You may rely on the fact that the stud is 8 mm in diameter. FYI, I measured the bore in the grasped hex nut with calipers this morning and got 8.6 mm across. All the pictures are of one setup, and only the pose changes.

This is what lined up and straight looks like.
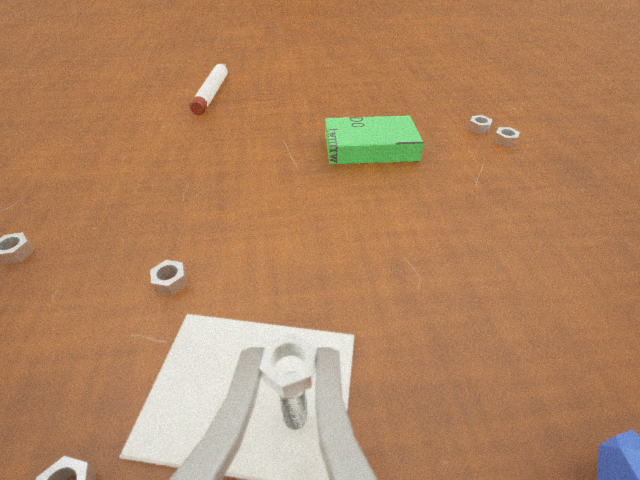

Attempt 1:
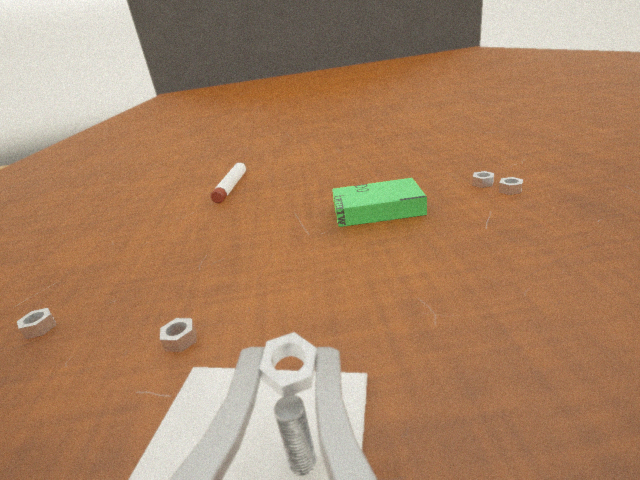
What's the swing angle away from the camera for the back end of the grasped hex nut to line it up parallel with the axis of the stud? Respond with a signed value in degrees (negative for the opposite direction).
17
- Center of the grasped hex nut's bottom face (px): (290, 371)
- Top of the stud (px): (288, 406)
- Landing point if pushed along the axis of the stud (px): (292, 382)

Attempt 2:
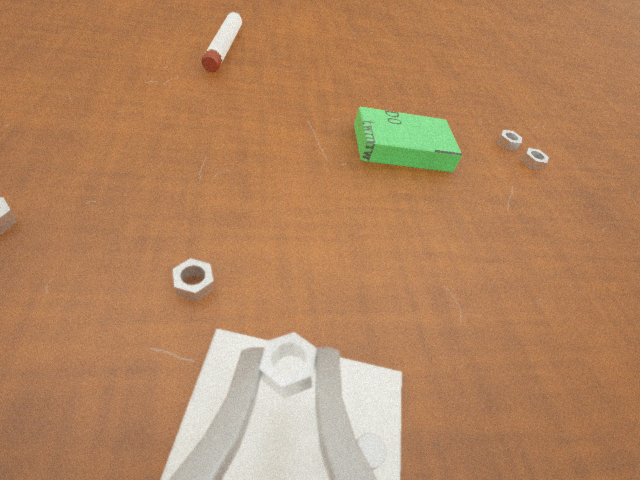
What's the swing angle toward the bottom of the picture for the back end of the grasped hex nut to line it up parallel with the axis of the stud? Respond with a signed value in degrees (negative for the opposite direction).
6
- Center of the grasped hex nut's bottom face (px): (290, 371)
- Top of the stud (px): (371, 449)
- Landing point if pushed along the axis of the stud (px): (289, 373)

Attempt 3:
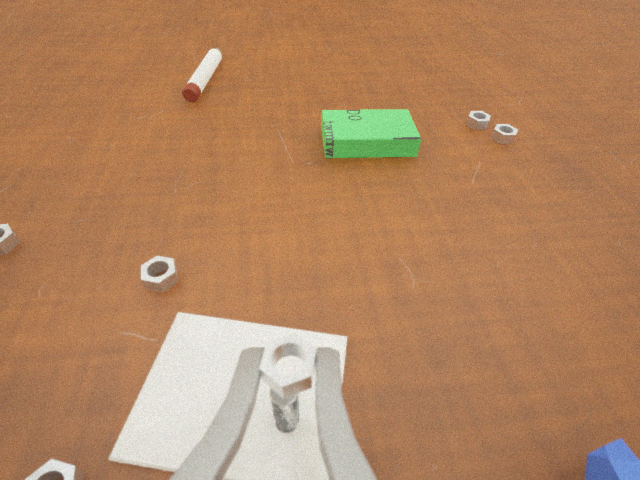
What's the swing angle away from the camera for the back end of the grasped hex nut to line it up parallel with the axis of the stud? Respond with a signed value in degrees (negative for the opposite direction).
-2
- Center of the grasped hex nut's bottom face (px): (290, 371)
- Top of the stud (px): (283, 390)
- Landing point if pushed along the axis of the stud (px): (290, 383)

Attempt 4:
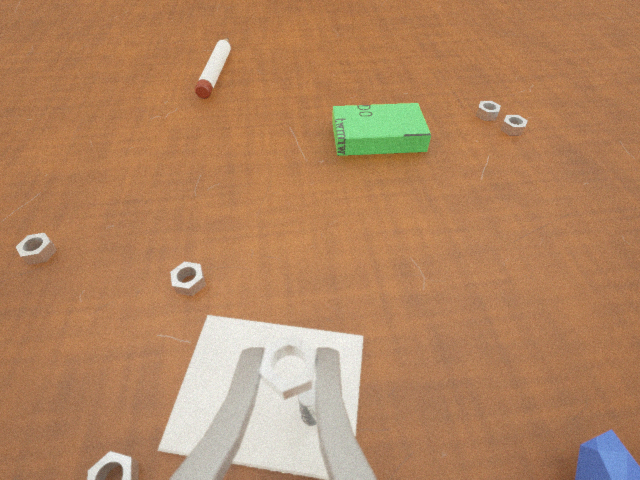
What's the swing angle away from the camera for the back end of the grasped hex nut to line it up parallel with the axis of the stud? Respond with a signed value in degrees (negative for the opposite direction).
0
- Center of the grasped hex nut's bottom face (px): (290, 371)
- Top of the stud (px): (310, 393)
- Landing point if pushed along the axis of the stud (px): (294, 397)

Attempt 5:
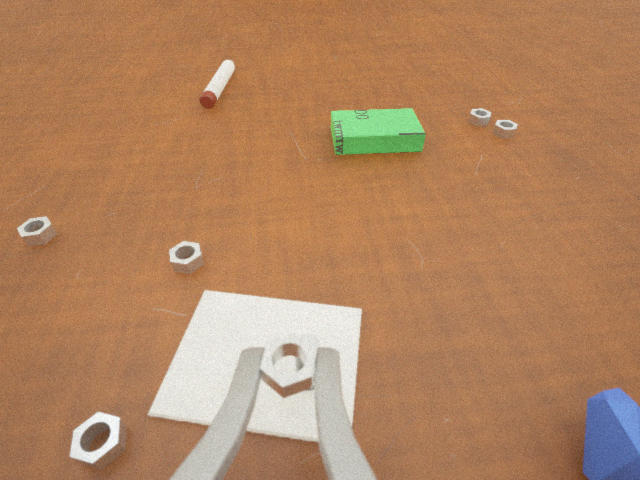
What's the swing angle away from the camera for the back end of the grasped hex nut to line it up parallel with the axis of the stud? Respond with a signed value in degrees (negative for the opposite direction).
0
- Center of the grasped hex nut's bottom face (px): (289, 371)
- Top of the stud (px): (306, 344)
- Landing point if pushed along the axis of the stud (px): (291, 385)

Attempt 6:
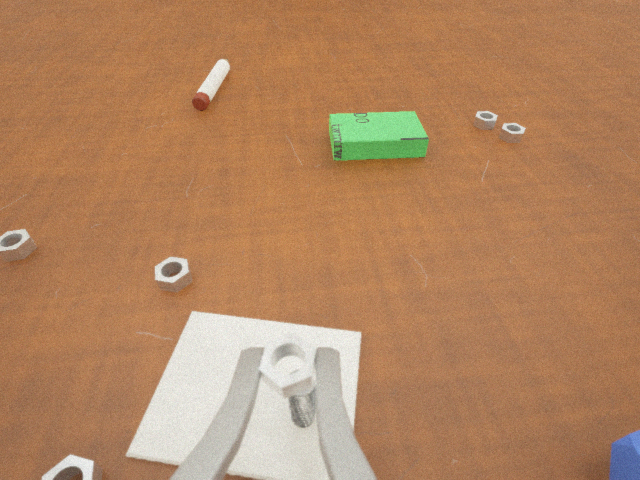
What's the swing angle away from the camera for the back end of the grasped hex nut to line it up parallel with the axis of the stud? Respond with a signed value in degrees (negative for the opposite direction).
0
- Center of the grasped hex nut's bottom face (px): (290, 371)
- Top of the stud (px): (300, 381)
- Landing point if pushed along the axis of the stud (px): (291, 380)

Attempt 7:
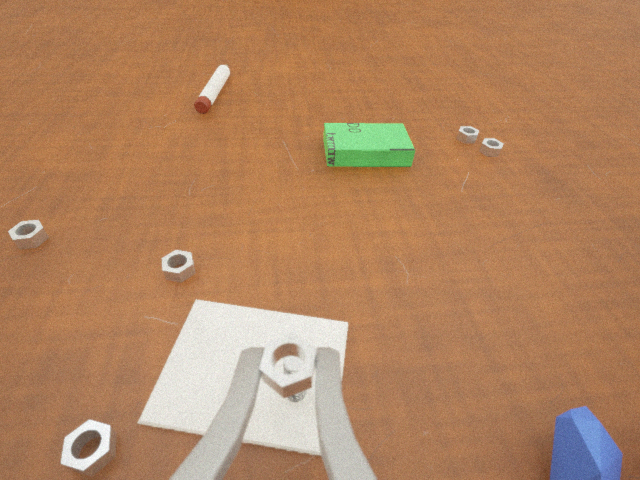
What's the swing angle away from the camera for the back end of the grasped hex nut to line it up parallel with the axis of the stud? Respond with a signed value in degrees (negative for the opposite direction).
0
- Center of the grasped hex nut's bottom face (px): (290, 371)
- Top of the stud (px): (295, 359)
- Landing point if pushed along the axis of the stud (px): (290, 398)
